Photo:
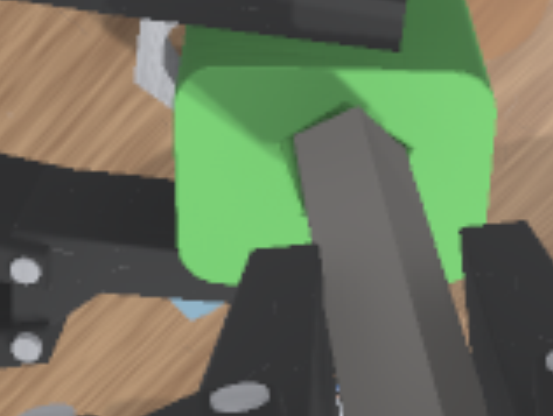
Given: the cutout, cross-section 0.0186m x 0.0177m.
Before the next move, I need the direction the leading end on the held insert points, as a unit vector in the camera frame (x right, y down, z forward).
[-0.16, -0.51, 0.84]

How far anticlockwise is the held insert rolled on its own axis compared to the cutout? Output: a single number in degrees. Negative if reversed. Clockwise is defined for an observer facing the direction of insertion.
-9

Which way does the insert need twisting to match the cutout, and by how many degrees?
Counterclockwise, 9°

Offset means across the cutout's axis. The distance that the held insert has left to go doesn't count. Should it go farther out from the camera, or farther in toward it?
Farther out from the camera, 4 mm.

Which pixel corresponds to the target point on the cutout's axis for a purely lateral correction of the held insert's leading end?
(344, 184)

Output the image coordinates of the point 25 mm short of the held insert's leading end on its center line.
(370, 256)

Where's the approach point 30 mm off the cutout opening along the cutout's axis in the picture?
(351, 280)

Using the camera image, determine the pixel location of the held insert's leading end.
(346, 158)

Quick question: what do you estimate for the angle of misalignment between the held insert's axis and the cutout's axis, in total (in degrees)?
5
